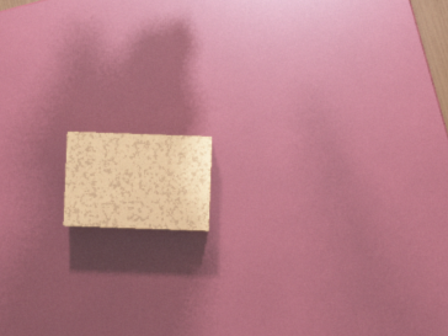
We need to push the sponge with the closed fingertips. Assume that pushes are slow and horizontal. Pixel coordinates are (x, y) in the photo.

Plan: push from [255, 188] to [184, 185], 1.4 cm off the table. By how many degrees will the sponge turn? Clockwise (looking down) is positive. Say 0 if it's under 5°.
0
